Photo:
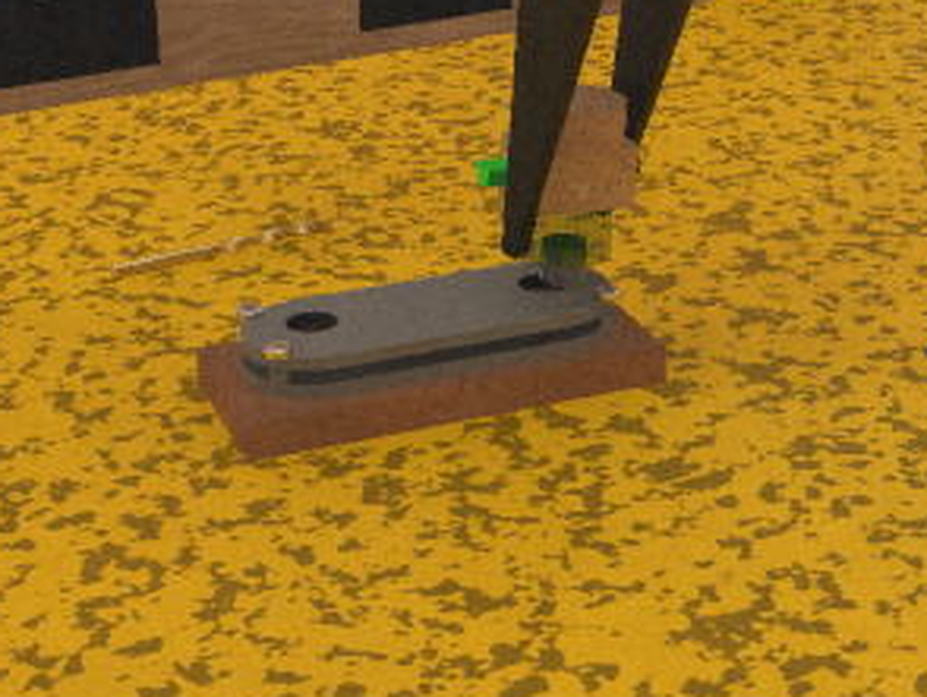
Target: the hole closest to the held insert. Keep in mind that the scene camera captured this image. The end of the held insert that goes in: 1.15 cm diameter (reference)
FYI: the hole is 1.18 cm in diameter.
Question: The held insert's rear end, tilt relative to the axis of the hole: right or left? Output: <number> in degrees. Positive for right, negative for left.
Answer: +4

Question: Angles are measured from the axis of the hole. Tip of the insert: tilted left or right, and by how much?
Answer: Left by 4°

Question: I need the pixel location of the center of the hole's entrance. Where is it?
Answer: [542, 282]

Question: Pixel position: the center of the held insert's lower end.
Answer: [562, 279]

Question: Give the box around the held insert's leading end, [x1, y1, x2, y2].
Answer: [540, 271, 583, 287]

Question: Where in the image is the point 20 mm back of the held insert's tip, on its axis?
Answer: [566, 205]

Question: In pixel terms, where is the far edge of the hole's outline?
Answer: [542, 274]

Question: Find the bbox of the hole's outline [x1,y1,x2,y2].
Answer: [519, 274, 565, 291]

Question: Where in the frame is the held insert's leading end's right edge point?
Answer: [583, 280]

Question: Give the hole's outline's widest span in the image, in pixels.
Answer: 46

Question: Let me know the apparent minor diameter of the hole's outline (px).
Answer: 17

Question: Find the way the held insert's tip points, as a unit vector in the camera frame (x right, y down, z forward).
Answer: [-0.06, 0.96, 0.28]

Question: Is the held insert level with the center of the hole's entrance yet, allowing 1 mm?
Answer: yes

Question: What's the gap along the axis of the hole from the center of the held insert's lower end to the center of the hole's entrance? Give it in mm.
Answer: 1 mm

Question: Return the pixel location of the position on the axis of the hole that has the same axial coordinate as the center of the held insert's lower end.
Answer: [542, 279]

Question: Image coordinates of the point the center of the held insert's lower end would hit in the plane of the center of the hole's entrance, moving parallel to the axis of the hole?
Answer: [562, 282]
